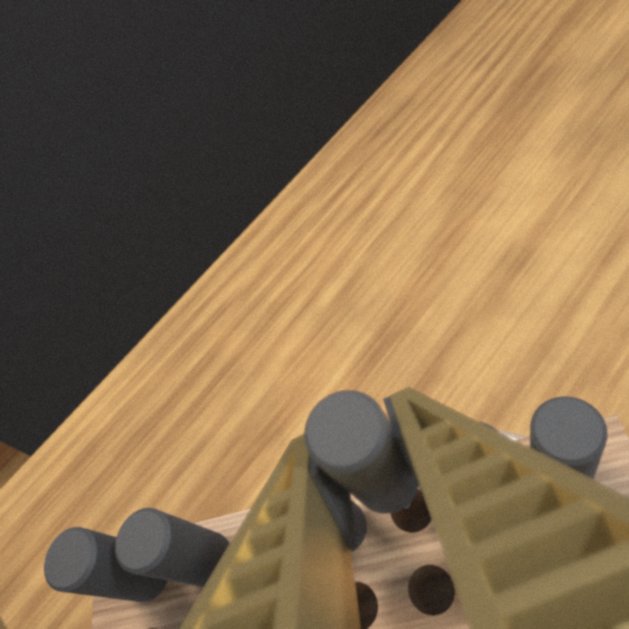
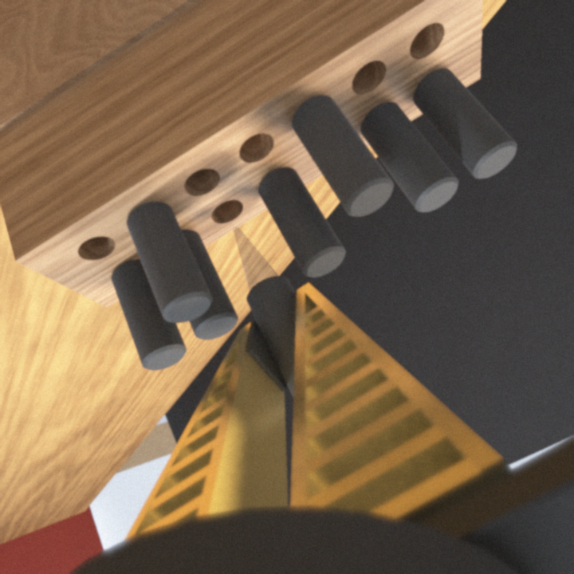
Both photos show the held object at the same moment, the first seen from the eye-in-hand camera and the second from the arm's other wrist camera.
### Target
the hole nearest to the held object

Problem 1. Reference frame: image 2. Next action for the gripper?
It's lined up and straight, so slide it straight in.
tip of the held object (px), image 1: (406, 503)
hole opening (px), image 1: (411, 509)
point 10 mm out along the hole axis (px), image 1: (404, 502)
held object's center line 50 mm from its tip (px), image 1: (360, 449)
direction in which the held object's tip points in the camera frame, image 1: [0.30, 0.48, 0.83]
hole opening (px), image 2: (227, 211)
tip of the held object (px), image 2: (236, 229)
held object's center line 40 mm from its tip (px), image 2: (285, 324)
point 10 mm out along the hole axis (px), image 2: (238, 233)
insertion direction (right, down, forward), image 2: [-0.42, -0.79, 0.44]
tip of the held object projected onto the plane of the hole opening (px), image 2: (227, 211)
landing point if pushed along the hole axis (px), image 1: (411, 510)
